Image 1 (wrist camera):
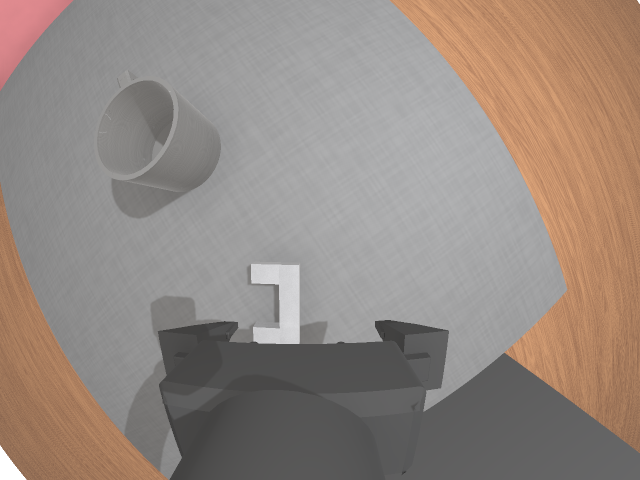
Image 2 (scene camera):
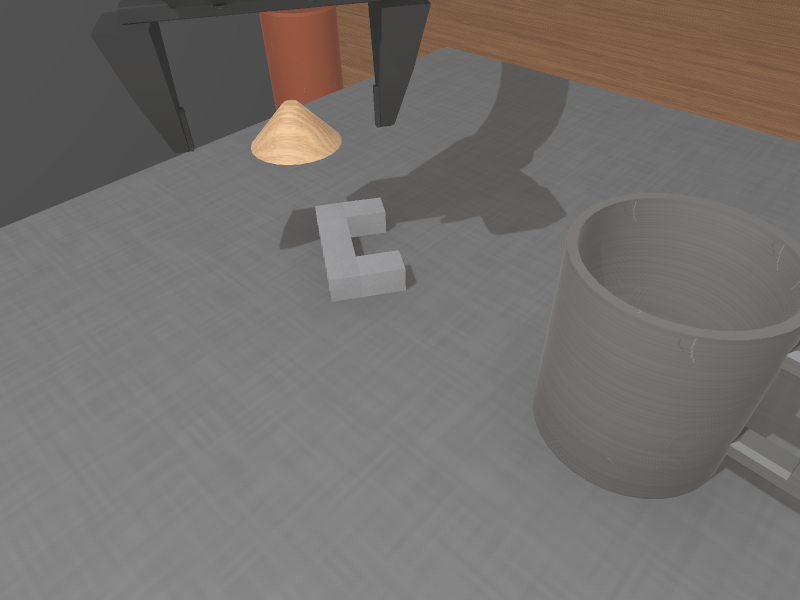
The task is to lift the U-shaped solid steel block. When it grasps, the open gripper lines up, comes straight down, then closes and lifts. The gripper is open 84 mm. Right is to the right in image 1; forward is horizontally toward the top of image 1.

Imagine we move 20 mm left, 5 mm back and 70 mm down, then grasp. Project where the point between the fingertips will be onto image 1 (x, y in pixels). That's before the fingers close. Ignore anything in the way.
(285, 302)

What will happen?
It's held firmly, and lifts cleanly.

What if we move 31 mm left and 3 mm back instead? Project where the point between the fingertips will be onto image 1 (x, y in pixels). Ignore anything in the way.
(255, 329)

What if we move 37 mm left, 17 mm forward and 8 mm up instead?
(240, 301)

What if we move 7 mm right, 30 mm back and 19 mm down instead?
(317, 356)

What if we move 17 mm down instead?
(307, 316)
